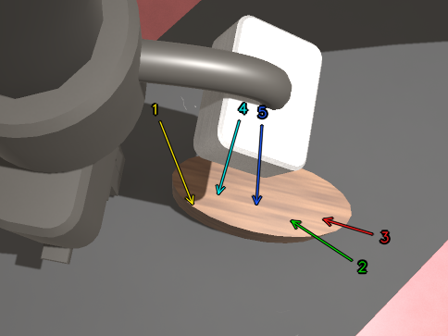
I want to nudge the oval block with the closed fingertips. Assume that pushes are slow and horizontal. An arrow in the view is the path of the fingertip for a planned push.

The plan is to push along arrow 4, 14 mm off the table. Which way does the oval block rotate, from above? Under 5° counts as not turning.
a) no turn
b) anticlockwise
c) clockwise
b

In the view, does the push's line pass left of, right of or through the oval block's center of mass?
Left of it

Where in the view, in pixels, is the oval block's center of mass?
[256, 200]

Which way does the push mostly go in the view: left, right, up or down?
down
